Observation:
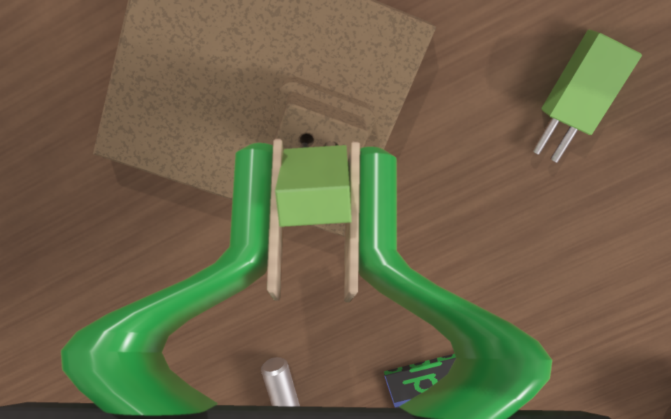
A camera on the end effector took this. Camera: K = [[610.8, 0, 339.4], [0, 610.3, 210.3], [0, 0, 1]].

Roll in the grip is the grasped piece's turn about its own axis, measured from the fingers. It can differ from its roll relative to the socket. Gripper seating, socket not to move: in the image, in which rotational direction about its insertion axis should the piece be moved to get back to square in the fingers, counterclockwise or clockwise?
Clockwise

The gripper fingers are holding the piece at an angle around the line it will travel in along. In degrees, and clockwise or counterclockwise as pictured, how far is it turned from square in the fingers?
6 degrees, counterclockwise

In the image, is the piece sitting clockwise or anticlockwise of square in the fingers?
anticlockwise

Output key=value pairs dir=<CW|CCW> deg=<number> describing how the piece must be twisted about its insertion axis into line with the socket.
dir=CW deg=24

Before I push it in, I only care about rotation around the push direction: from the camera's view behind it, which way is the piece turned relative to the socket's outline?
Counterclockwise

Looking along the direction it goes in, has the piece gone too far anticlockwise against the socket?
Yes
